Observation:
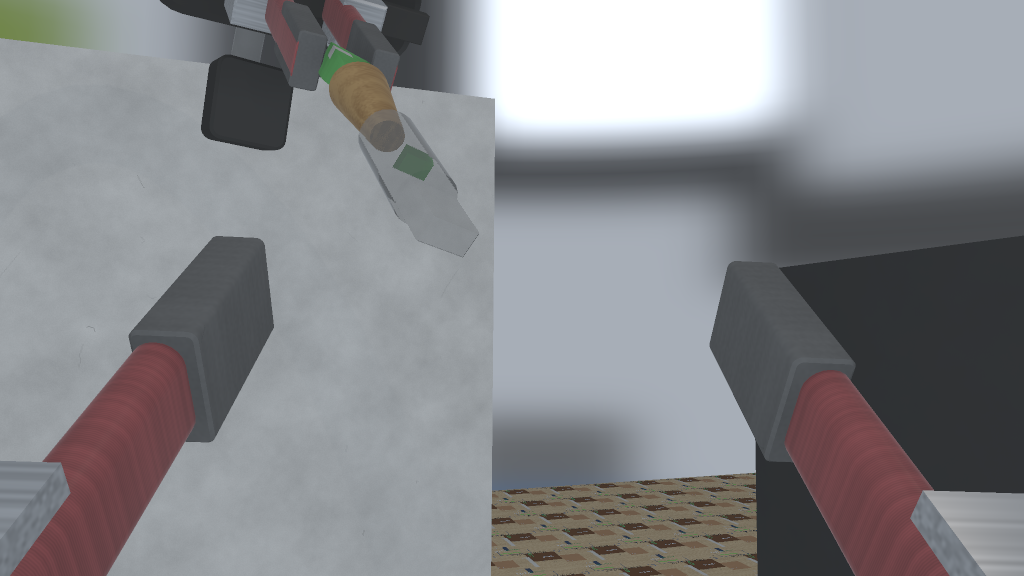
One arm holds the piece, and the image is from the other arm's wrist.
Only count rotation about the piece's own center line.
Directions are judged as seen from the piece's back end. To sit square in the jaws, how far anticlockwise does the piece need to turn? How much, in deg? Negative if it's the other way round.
-14
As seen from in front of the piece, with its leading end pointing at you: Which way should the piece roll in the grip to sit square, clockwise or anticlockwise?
anticlockwise
